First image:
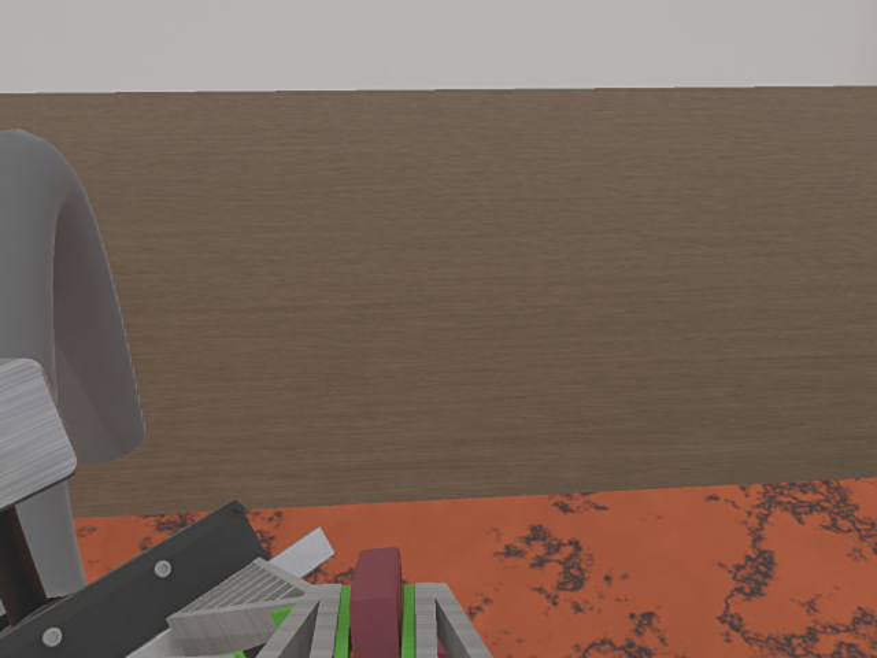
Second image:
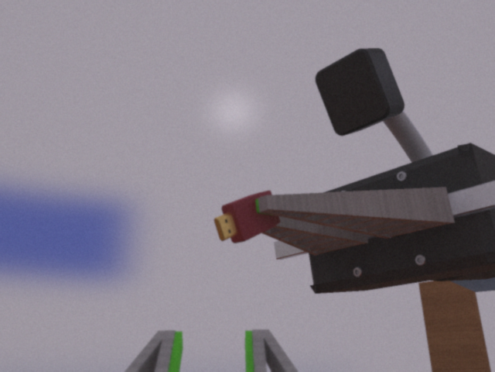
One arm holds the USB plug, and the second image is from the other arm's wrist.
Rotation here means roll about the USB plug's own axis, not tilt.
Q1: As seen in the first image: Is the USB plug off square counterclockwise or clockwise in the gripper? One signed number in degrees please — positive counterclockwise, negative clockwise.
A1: 4
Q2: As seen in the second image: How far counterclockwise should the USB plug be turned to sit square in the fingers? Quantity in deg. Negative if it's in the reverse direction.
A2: 4
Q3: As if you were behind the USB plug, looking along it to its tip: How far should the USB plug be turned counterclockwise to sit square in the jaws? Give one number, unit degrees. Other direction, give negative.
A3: -4
